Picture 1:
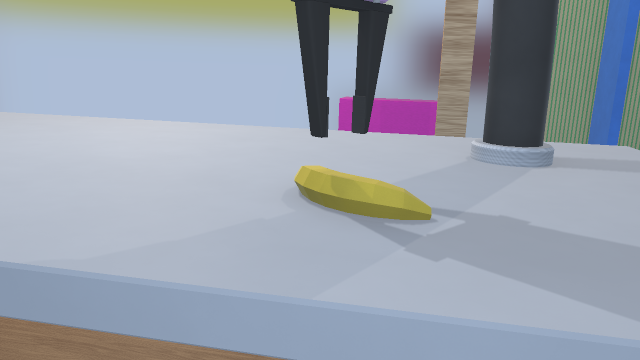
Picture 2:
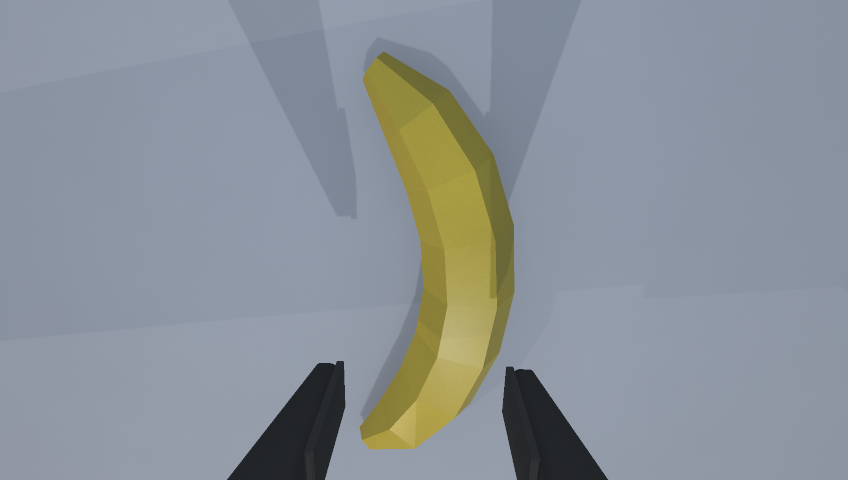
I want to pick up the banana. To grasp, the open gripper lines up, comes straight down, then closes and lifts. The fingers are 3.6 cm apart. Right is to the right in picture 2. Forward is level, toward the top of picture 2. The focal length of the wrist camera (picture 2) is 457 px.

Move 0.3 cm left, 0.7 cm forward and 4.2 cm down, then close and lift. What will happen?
A finger hits the banana on the way in.

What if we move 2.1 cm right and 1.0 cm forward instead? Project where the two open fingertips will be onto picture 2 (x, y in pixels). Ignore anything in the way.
(435, 346) and (600, 351)

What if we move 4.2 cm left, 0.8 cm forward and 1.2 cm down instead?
(182, 325) and (326, 329)

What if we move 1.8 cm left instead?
(268, 382) and (426, 388)

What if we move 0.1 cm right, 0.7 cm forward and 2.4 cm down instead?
(363, 308) and (495, 312)

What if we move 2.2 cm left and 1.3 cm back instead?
(254, 430) and (406, 435)

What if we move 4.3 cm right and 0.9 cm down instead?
(525, 364) and (674, 368)
